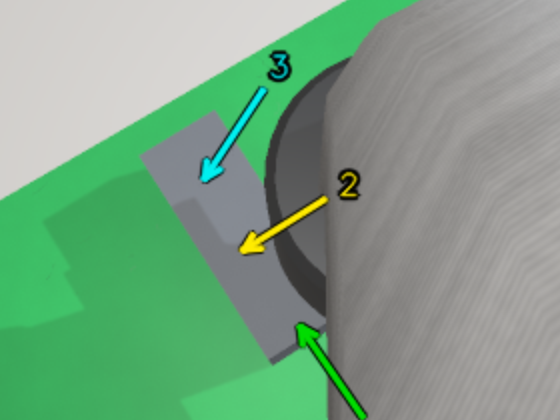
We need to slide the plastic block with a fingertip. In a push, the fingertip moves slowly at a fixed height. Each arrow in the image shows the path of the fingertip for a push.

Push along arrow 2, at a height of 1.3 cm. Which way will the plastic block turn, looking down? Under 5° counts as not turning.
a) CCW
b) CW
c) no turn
c
